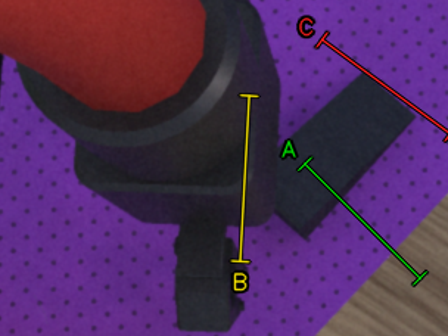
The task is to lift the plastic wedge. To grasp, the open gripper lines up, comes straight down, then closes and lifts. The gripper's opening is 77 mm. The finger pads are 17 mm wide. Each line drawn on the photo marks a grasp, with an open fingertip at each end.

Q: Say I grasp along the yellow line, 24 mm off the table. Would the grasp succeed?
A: No
